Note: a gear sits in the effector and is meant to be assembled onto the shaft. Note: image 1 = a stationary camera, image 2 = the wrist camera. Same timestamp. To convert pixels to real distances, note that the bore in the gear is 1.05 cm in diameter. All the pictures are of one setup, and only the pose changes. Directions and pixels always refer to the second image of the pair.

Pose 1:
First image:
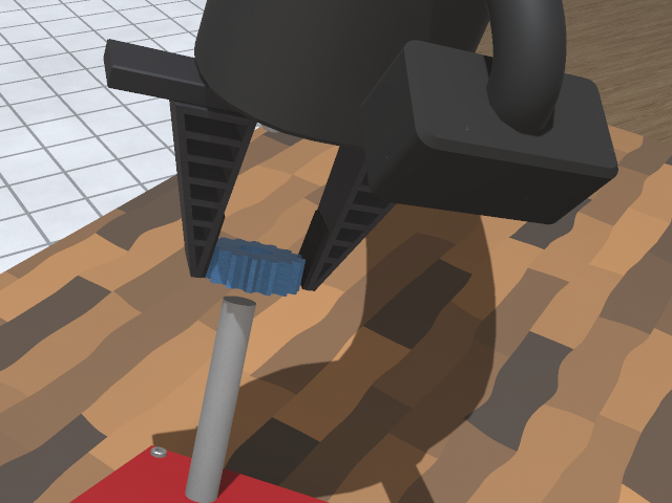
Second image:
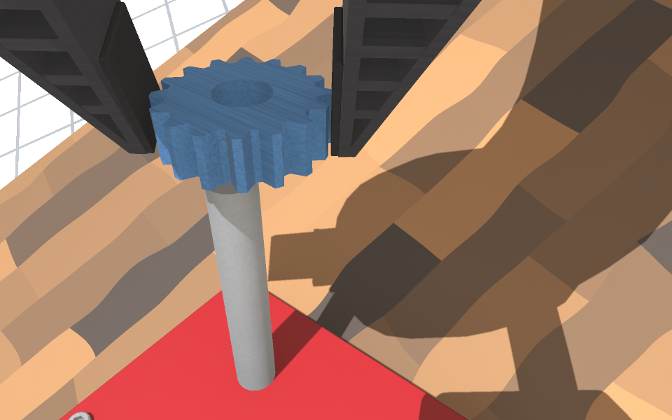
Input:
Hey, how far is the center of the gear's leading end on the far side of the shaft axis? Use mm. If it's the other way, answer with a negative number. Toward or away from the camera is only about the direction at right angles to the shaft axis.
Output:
+2.9

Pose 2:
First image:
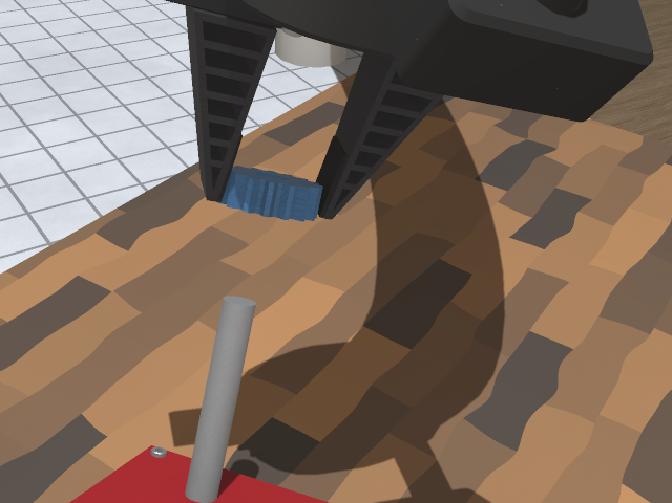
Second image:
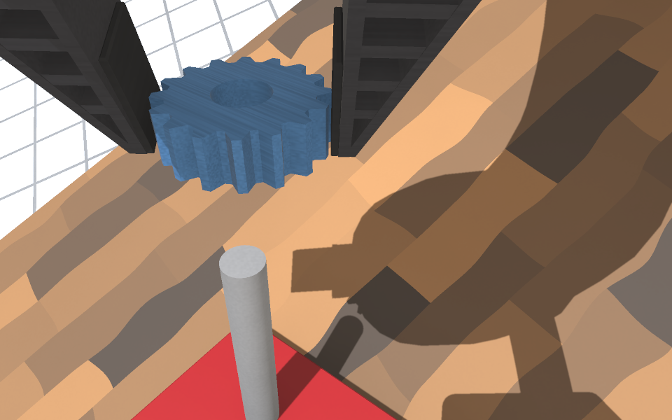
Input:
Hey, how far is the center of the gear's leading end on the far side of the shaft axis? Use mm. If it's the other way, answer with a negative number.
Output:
+1.5

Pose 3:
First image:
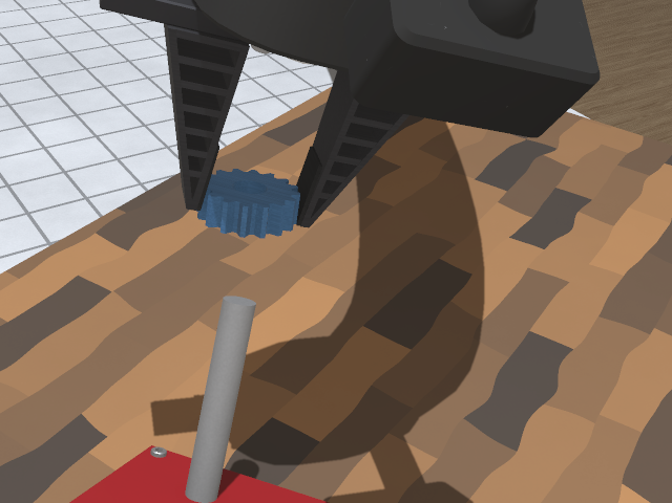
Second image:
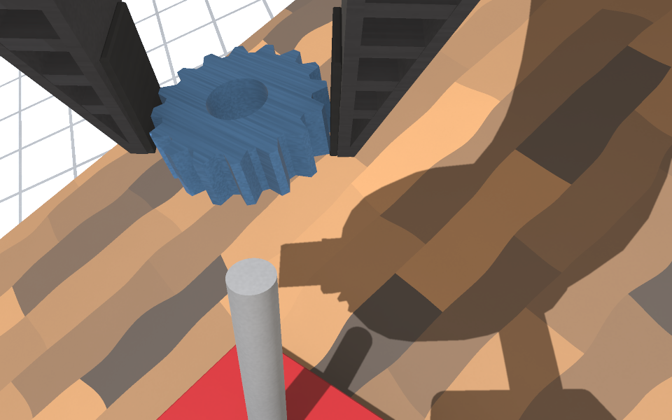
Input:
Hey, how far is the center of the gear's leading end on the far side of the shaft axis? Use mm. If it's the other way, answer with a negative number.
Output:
+11.1

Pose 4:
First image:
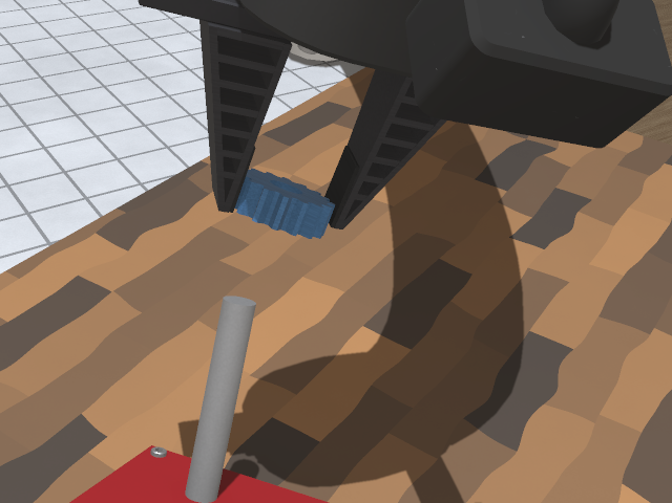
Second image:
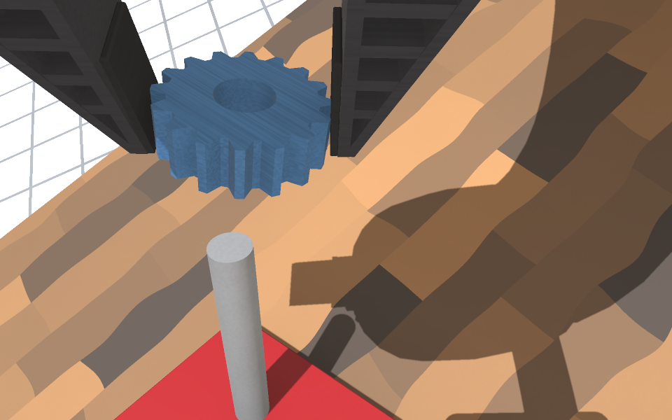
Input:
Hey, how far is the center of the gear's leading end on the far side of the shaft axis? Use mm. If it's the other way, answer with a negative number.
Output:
-1.9
